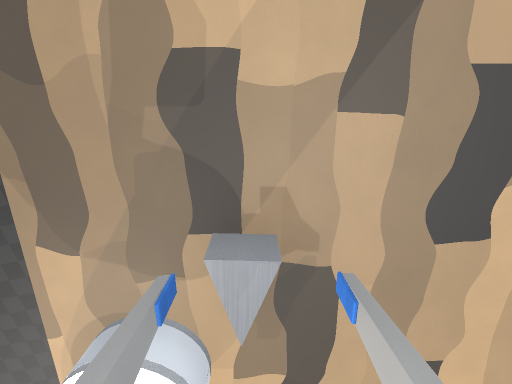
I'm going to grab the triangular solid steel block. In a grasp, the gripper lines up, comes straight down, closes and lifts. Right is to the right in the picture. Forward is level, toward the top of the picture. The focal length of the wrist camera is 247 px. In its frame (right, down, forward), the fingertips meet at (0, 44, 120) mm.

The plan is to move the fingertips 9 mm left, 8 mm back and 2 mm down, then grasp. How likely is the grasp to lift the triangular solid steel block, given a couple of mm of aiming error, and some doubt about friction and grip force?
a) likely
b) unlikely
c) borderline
c
